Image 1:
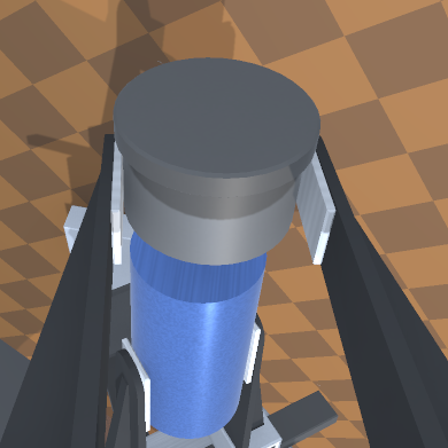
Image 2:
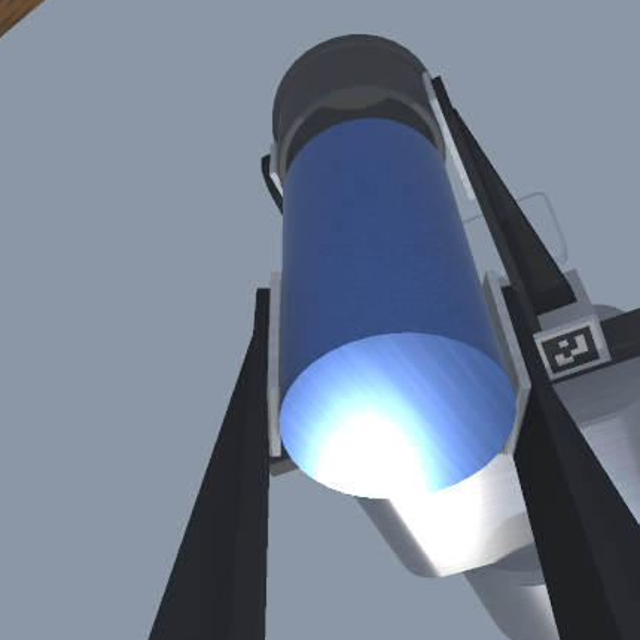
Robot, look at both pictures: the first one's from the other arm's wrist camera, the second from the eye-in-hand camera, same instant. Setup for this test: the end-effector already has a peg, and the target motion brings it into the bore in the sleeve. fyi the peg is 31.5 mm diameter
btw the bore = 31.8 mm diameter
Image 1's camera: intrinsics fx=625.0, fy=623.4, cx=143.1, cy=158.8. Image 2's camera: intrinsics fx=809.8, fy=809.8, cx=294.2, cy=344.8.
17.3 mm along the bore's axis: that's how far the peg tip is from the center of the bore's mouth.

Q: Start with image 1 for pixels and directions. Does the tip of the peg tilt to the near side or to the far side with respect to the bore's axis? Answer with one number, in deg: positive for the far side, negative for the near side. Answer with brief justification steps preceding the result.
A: Tip at (197, 247)
50 mm back along its center line: (187, 367)
If it were straight, that would be at (188, 368)
The difference has a component of 0.9 px to the far side
At about 3.15 px/mm, that's 0.9 / 3.15 = 0.3 mm
Its rear end leans asin(0.3 / 50) = 0° that way
=> 0
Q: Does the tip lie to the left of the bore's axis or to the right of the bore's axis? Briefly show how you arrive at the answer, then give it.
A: Tip at (197, 247), bore at (207, 202)
Gap along the axis ≈ 17.3 mm
Pushed straight in, it lands at (202, 192)
Its miss has a component of 6.1 px left
Scale that way ≈ 4.76 px/mm
Offset = 6.1 / 4.76 = 1.3 mm
=> Left
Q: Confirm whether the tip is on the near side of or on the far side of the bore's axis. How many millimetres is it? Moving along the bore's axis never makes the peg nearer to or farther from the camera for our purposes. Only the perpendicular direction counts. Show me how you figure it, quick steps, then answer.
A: Image 1: tip at (197, 247), bore at (207, 202)
Image 2: tip at (365, 196), bore at (361, 166)
Let g be the gap along the axis, d the offset away from image 1's camera, and s the offset to the right in image 1
s ≈ -1.3 mm
In image 1 it looks 10.6 mm out along the axis: 0.73 g - 0.68 d = 10.6
In image 2 it looks 0.0 mm across the axis (right is positive): -0.41 d - 0.91 s = 0.0
Solving: g = 17.2 mm, d = 2.9 mm
=> 2.9 mm to the far side
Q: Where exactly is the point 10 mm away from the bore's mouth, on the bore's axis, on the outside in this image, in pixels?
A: (204, 235)
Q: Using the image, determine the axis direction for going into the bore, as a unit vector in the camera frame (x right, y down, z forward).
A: [0.00, -0.77, -0.64]
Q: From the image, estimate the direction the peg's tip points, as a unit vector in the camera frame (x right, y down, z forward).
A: [0.00, -0.77, -0.64]
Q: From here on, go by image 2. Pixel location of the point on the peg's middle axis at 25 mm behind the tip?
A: (376, 272)
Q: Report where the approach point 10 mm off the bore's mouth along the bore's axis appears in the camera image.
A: (365, 191)
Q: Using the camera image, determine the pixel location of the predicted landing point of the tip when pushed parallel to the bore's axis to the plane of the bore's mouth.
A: (359, 153)
